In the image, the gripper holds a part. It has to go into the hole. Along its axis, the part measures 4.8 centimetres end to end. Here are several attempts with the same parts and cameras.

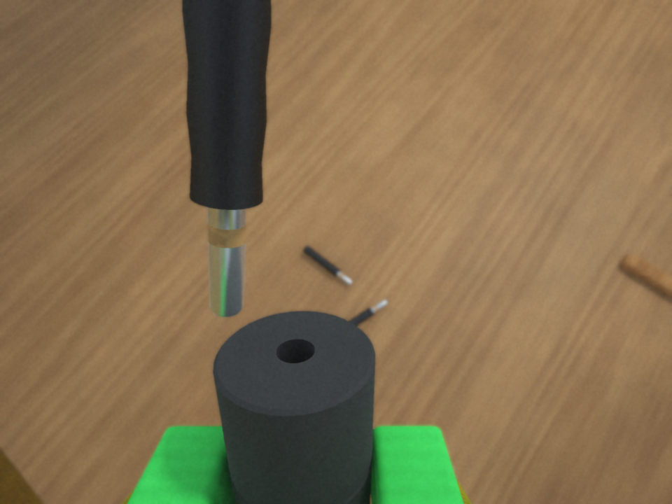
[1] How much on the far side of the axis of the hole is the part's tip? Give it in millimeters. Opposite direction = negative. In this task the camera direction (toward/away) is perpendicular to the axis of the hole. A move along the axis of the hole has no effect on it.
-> 4.7

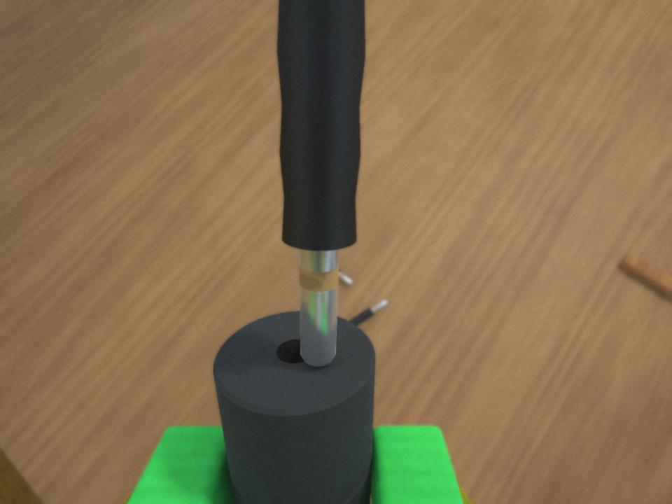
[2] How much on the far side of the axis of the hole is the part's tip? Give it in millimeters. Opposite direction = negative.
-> -2.0

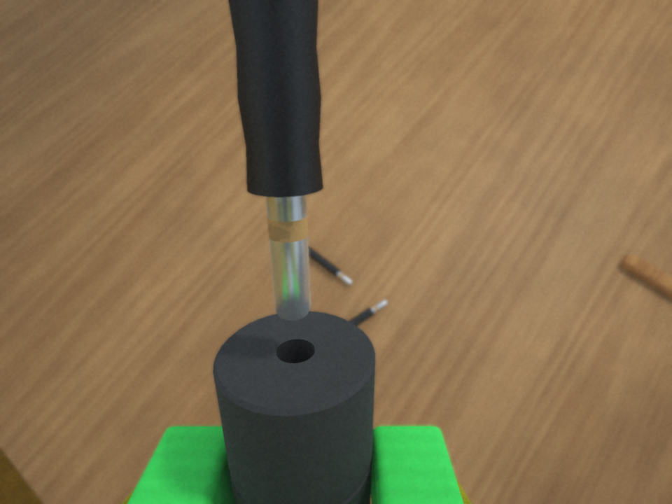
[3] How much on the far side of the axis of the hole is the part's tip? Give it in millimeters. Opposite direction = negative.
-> 0.0

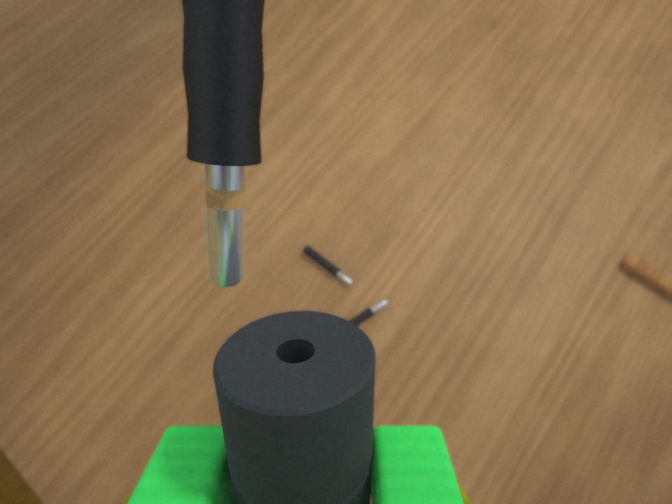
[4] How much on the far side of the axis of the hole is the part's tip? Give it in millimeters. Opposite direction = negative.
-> 4.9

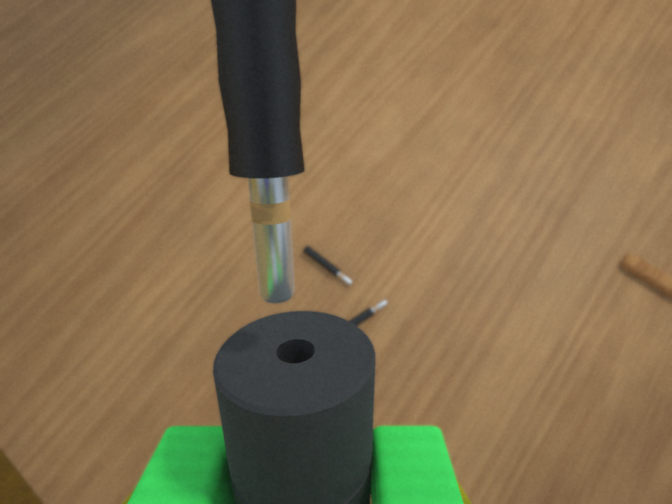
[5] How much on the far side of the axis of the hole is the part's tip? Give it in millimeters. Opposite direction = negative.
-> 1.4

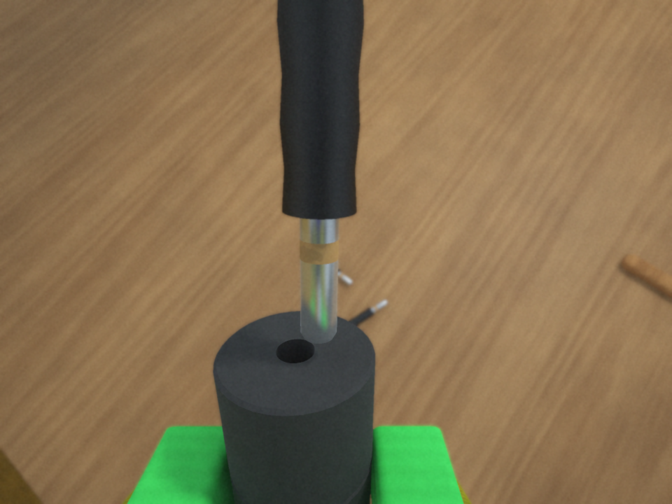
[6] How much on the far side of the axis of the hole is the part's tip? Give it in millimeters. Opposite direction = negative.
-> -1.5

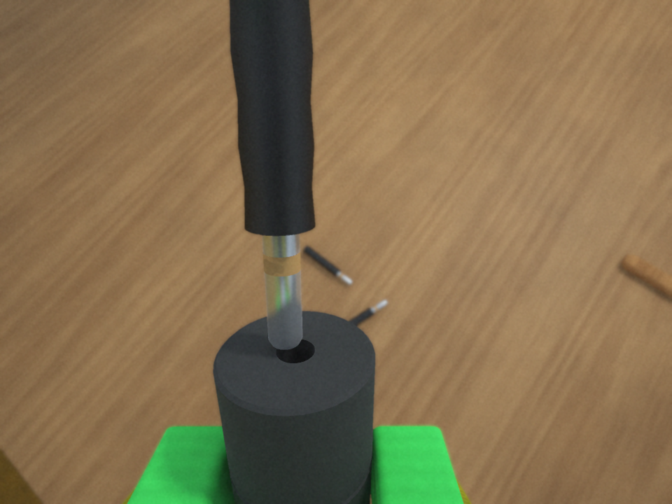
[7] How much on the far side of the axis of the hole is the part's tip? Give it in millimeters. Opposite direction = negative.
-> 0.6

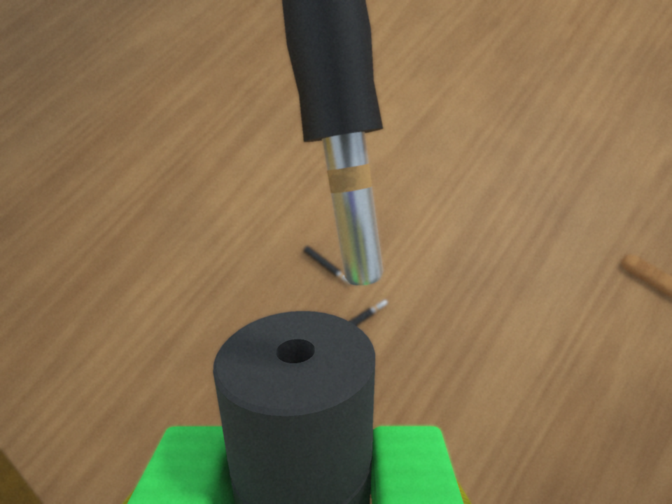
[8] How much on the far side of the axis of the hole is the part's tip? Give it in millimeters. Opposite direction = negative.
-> -2.4
